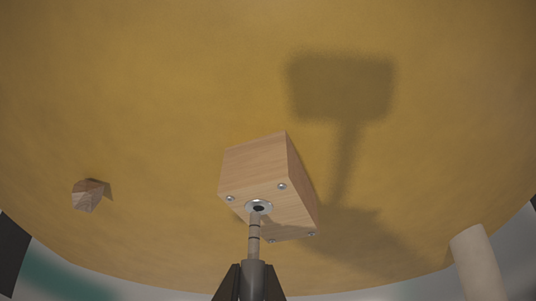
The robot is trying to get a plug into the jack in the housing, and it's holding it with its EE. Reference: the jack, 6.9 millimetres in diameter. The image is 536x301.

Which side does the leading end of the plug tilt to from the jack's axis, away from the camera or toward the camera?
Toward
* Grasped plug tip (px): (255, 212)
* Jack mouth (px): (258, 208)
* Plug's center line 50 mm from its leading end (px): (251, 298)
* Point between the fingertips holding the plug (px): (252, 267)
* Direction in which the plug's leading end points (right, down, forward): [0.01, -0.74, 0.67]
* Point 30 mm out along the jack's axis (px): (257, 256)
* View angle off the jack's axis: 59°
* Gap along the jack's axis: 2.2 mm
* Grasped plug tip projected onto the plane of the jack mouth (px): (255, 209)
